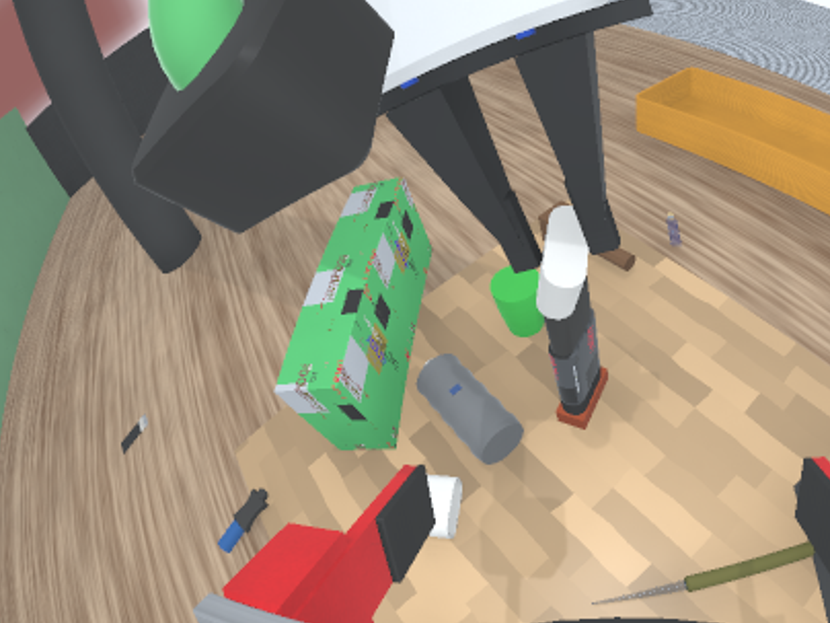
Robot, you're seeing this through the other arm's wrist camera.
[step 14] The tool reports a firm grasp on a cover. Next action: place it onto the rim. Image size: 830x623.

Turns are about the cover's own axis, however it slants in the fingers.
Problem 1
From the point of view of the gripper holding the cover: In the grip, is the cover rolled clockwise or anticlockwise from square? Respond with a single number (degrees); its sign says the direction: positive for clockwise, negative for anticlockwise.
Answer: 7

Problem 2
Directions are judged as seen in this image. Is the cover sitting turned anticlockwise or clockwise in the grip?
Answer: clockwise
